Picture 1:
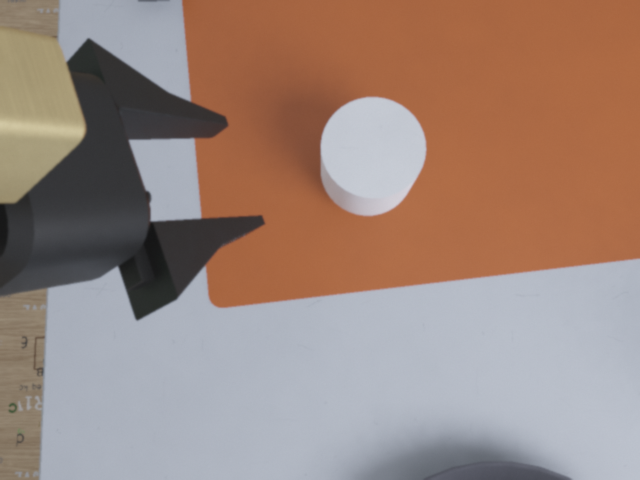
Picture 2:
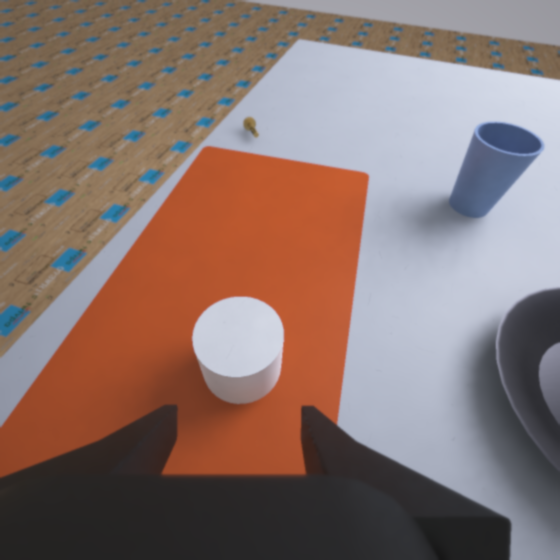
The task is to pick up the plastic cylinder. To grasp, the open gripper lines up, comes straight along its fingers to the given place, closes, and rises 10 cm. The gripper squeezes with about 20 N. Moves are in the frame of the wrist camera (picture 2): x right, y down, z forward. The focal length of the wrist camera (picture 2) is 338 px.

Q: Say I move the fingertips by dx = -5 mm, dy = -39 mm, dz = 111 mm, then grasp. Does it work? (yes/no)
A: no

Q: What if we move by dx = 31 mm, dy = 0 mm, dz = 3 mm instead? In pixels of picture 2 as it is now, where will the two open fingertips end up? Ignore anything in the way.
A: (261, 418) and (381, 419)

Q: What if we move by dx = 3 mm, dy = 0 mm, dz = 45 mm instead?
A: (211, 384) and (301, 384)

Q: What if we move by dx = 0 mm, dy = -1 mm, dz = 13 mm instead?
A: (187, 406) and (298, 407)

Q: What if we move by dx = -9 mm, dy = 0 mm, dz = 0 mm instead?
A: (153, 421) and (277, 422)
